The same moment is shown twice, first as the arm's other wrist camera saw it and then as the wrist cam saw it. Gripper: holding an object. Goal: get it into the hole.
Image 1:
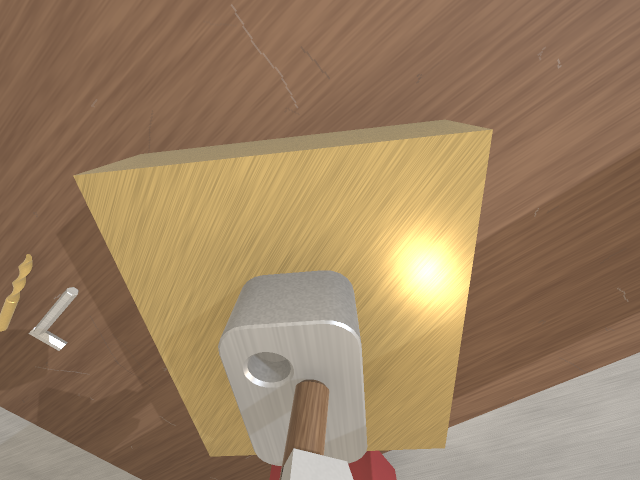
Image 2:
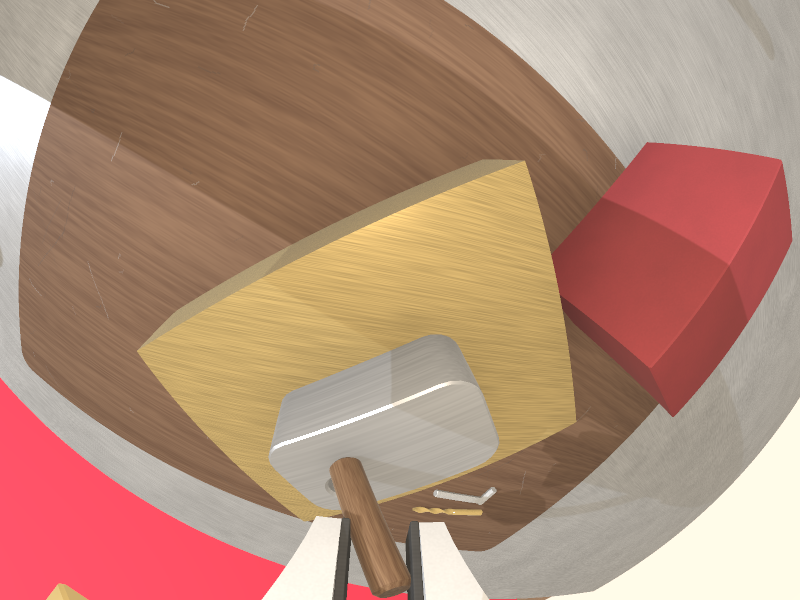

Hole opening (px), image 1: (268, 370)
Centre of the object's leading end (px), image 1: (312, 385)
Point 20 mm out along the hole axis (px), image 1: (254, 436)
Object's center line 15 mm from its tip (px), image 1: (305, 439)
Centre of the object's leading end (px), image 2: (344, 465)
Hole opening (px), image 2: (347, 487)
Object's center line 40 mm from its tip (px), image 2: (387, 575)
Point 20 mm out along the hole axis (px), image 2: (348, 535)
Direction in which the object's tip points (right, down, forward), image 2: [-0.36, -0.39, 0.85]
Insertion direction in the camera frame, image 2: [-0.11, -0.40, 0.91]
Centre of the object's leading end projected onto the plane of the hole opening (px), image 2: (344, 462)
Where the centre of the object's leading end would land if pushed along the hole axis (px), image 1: (313, 382)
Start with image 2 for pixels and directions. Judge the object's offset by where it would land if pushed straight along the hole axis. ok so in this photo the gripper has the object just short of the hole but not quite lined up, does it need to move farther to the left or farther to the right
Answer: farther to the right
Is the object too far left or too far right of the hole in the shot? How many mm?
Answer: Left, 1.0 mm
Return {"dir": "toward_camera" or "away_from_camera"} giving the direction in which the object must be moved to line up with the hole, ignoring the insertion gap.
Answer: {"dir": "away_from_camera"}
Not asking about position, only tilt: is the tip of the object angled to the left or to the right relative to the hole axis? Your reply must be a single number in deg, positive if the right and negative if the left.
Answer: -15
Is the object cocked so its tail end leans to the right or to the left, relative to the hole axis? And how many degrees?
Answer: Right, 15°
